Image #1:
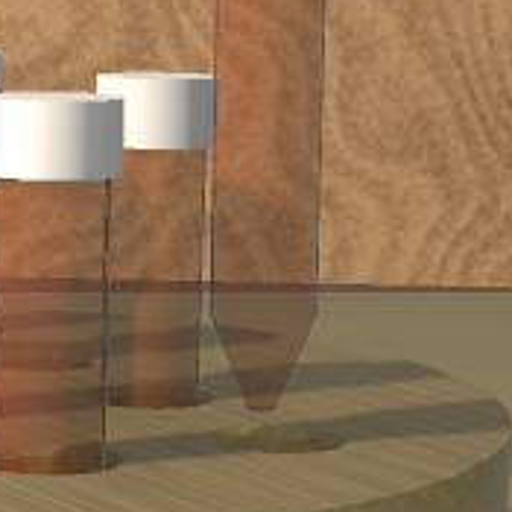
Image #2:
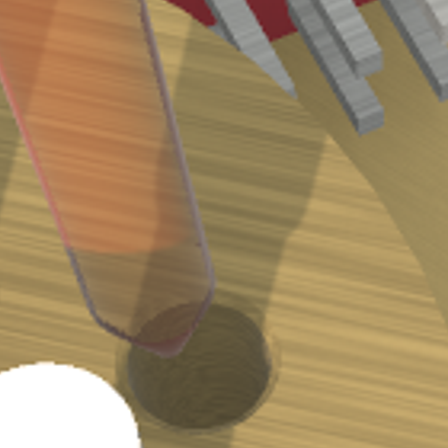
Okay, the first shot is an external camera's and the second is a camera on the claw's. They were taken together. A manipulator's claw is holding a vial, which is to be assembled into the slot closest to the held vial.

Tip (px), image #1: (261, 409)
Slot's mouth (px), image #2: (198, 359)
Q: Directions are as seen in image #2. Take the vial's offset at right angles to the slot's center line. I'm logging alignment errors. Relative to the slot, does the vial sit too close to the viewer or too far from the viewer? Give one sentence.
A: It sits too far from the viewer.
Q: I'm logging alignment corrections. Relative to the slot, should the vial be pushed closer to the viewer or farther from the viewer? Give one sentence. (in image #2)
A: It should be pushed closer to the viewer.
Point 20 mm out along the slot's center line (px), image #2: (176, 260)
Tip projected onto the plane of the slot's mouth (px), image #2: (171, 358)
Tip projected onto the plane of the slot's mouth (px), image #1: (260, 435)
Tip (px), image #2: (168, 343)
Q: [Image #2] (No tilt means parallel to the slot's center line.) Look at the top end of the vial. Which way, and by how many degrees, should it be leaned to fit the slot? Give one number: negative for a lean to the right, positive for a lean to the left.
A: -2°
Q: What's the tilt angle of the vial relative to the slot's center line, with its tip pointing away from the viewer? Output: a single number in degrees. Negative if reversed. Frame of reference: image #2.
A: -1
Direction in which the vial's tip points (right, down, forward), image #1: [0.00, 0.97, 0.26]
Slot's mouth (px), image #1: (275, 438)
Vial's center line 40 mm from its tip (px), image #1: (268, 74)
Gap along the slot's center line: 3 mm
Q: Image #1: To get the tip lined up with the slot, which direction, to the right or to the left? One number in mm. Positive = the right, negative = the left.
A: 2
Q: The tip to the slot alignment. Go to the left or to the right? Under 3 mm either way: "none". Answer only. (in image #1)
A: none
